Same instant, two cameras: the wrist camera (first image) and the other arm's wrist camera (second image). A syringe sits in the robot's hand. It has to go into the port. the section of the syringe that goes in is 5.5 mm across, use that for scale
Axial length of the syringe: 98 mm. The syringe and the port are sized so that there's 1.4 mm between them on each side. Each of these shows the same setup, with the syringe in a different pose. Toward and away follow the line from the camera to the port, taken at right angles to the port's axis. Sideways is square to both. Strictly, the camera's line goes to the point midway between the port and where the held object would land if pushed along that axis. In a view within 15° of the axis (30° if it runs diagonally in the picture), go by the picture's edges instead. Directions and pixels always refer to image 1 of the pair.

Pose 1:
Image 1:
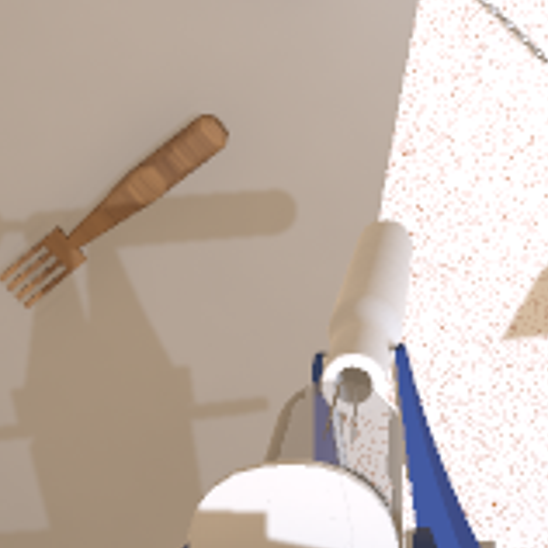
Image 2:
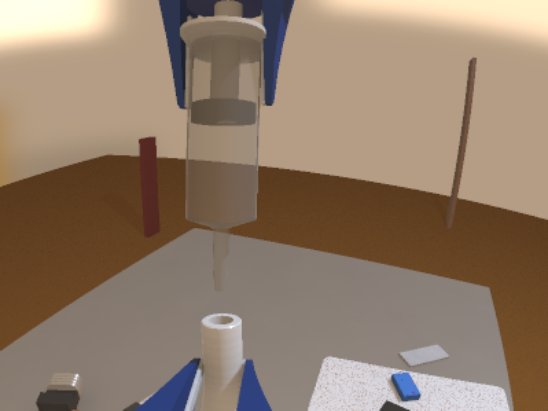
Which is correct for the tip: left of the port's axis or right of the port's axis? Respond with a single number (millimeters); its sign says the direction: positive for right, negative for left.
-1.0
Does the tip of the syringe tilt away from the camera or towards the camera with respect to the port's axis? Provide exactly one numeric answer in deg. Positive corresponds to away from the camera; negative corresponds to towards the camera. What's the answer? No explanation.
0.7
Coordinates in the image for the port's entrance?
(353,385)
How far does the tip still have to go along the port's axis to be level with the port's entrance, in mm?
10.1 mm

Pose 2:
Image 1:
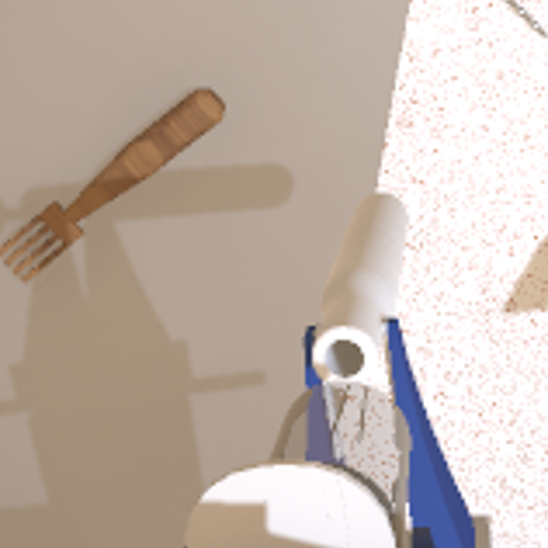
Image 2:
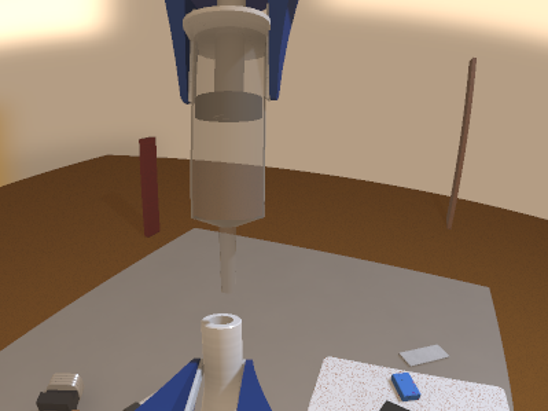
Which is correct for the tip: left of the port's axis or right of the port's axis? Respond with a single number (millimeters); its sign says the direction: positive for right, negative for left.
3.9
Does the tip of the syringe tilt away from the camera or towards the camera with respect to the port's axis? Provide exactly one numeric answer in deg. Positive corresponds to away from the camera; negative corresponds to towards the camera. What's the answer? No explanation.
1.8
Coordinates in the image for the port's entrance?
(344,358)
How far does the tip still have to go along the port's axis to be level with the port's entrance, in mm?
11.1 mm

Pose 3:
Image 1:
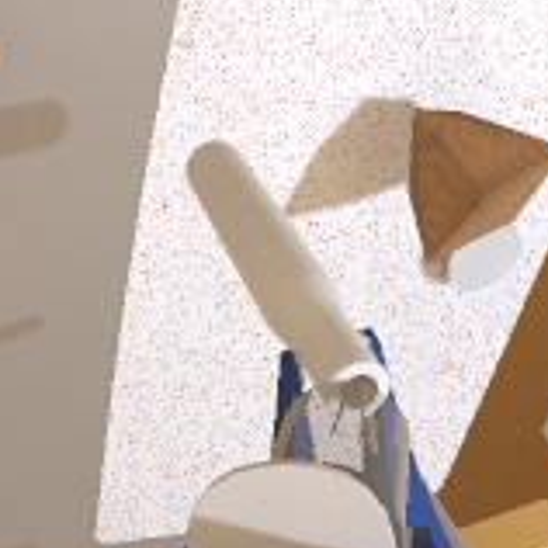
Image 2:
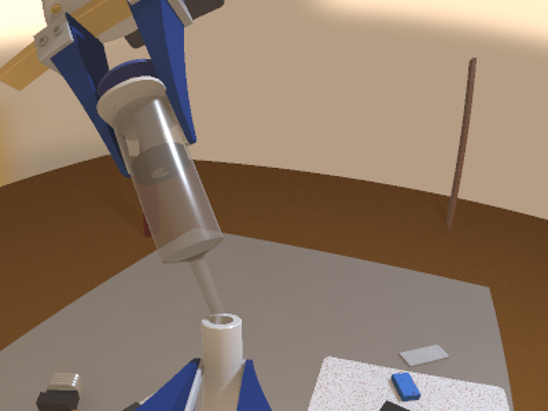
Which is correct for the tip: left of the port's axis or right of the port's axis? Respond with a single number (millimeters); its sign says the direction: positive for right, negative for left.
-0.3
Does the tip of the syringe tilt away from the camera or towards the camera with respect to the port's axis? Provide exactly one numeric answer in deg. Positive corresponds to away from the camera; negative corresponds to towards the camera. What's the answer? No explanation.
23.8
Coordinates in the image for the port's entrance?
(358,392)
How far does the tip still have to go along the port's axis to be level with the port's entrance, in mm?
1.2 mm
